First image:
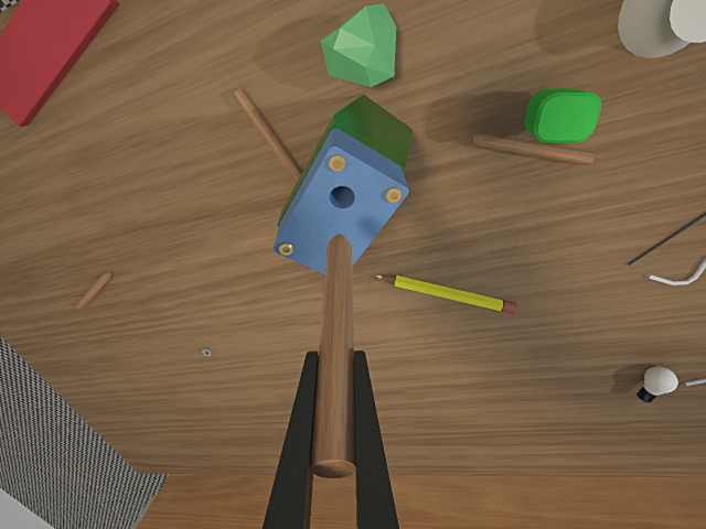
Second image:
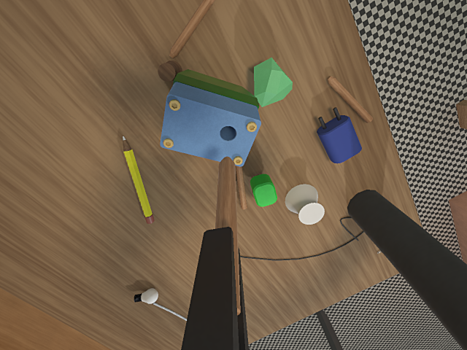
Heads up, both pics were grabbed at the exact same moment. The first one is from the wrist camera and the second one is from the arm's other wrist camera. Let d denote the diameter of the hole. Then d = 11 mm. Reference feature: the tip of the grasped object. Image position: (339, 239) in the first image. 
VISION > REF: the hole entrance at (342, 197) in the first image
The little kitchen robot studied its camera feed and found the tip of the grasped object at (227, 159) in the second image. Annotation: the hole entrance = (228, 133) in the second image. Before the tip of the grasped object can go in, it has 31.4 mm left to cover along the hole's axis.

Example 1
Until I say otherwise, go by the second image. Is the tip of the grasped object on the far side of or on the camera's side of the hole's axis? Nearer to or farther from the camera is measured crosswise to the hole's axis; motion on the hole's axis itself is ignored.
Camera's side

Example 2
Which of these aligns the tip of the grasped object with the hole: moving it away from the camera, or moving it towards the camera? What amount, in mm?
Away, 0.7 mm

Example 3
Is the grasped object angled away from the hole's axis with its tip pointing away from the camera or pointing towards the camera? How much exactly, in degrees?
0 degrees

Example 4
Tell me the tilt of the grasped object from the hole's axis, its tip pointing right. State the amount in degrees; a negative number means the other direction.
0
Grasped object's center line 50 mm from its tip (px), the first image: (336, 349)
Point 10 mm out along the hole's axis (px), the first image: (342, 209)
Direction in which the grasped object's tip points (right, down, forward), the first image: [-0.01, -0.63, 0.78]
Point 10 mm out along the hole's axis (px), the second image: (228, 141)
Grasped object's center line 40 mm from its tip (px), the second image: (226, 213)
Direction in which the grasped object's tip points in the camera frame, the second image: [-0.01, -0.63, 0.78]
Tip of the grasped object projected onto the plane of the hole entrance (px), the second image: (227, 132)
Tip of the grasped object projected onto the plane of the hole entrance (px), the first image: (340, 198)
